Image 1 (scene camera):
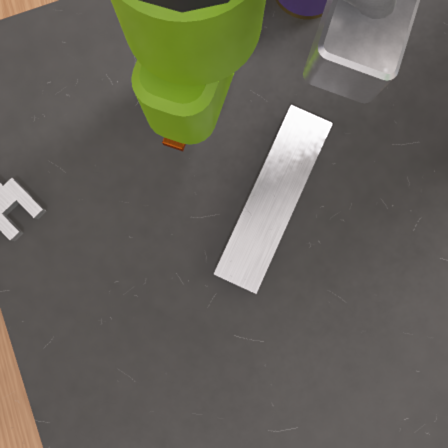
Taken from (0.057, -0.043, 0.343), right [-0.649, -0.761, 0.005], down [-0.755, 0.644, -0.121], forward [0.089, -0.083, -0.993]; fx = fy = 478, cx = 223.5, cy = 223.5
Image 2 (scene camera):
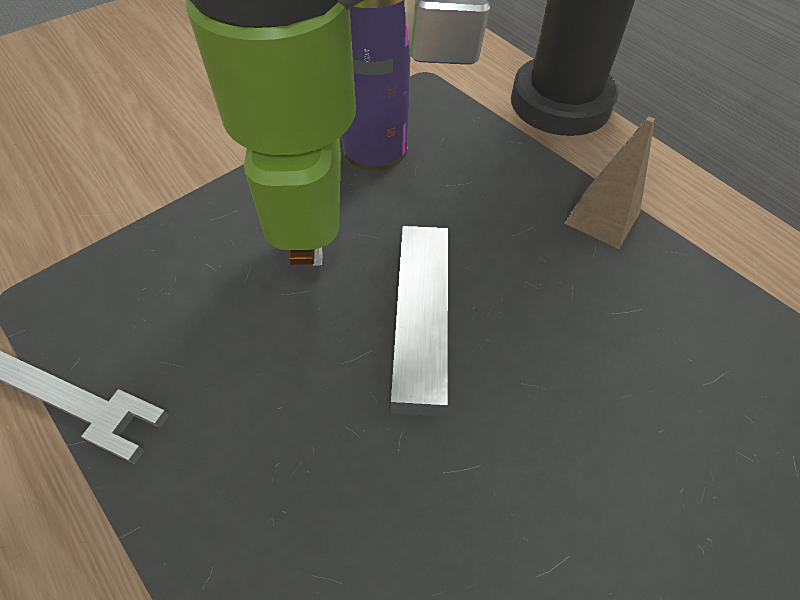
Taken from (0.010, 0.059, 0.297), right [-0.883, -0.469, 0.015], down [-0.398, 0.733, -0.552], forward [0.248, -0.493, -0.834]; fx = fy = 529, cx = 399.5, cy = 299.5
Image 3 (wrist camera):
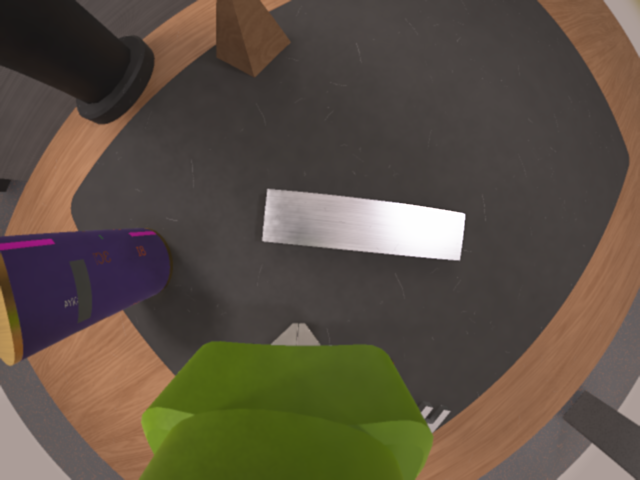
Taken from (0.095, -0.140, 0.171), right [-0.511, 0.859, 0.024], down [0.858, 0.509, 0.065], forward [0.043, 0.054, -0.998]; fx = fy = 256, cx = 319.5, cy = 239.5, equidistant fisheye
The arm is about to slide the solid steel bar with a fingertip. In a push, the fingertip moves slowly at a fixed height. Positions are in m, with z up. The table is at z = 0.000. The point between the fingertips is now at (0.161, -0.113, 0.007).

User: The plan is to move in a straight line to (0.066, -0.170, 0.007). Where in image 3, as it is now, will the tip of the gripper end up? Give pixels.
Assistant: (297, 161)

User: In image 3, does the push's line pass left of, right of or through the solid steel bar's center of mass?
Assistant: Left of it

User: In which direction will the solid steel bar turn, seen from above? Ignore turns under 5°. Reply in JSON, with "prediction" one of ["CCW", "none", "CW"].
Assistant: {"prediction": "CW"}

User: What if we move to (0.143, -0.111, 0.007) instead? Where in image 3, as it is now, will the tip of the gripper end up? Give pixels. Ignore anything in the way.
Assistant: (314, 308)

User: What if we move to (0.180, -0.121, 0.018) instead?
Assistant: (273, 350)
